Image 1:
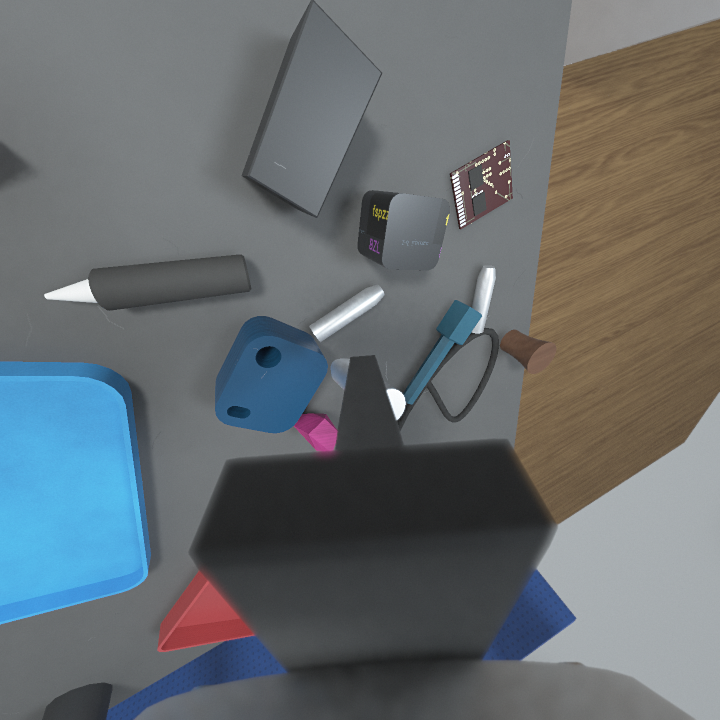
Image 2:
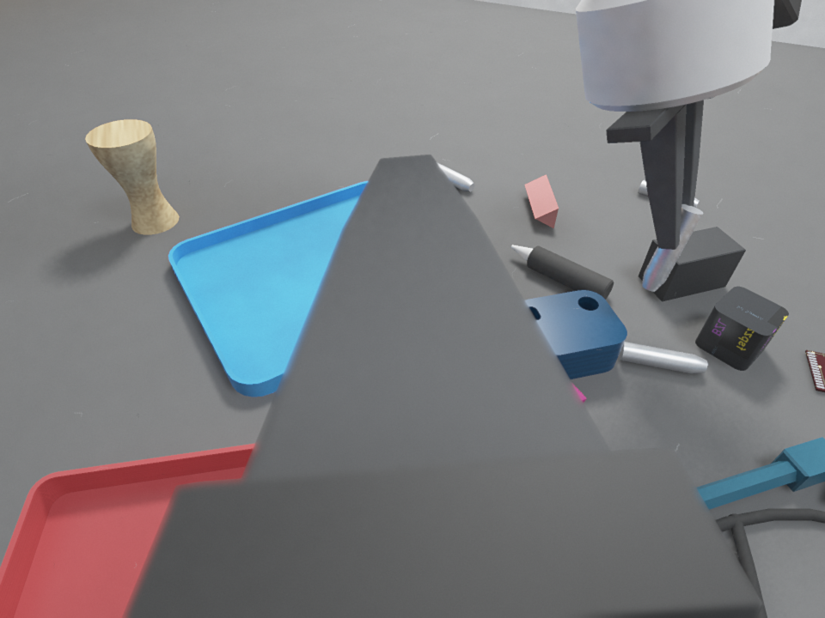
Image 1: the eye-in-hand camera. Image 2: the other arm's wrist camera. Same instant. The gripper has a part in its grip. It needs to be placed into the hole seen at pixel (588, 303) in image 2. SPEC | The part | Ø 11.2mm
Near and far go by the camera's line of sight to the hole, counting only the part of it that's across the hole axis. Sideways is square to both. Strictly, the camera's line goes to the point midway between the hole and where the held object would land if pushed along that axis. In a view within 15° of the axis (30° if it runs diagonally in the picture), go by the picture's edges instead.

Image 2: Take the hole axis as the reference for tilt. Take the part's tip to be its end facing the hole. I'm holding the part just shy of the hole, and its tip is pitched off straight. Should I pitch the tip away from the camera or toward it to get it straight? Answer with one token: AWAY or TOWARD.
AWAY
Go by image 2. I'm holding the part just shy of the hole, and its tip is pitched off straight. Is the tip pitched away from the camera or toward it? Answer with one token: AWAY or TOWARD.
TOWARD
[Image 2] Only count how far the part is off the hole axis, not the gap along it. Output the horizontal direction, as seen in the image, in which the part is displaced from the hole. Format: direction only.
right
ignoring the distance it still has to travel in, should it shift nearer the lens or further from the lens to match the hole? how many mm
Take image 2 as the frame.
further from the lens, 2.9 mm
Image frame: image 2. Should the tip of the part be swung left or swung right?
It should be swung right.
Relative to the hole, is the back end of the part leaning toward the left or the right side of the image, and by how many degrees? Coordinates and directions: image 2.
Toward the right side, 6 degrees
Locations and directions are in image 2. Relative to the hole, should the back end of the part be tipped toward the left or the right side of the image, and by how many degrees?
Toward the left side, 6 degrees
